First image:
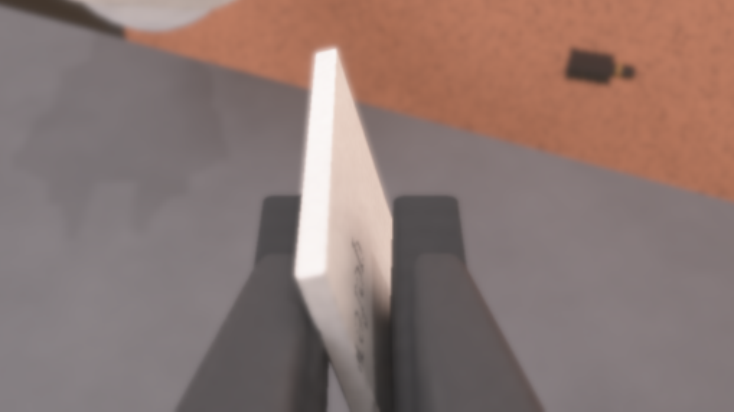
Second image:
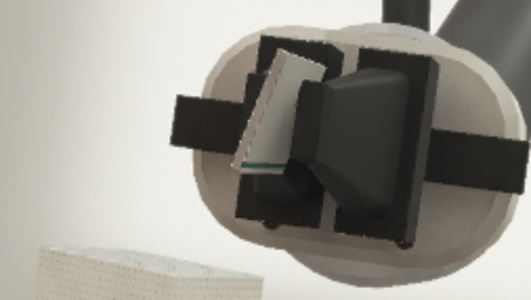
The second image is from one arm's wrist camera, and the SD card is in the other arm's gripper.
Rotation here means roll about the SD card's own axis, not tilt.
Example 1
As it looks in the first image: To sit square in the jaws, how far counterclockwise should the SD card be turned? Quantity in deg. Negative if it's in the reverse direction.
-15

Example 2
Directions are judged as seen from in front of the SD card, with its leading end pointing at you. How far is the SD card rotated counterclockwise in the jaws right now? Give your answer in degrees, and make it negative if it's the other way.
-15

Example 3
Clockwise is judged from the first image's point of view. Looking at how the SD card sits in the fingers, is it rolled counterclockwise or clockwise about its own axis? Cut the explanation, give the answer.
counterclockwise

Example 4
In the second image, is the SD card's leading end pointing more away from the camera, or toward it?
toward
